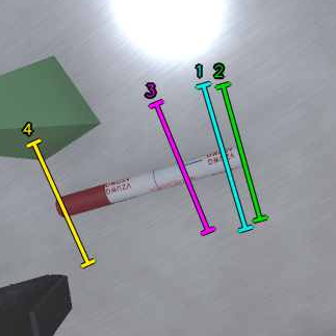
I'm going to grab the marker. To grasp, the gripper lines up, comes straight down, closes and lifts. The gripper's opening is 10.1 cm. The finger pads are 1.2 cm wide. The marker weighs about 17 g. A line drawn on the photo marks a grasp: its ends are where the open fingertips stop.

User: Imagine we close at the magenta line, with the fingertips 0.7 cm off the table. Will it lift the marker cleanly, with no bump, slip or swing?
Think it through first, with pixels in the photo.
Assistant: Open fingertips: (156, 104) and (208, 231)
Way in: clear.
The fingers overlap it by 0.9 cm from their tips.
Width at the pads: 1.5 cm
Once gripped, the pads press on it head-on.
Weight: about 17 g
Center of mass: (147, 182), 2.8 cm horizontally from the middle of where it's gripped
The pads can hold that.
Answer: Yes.
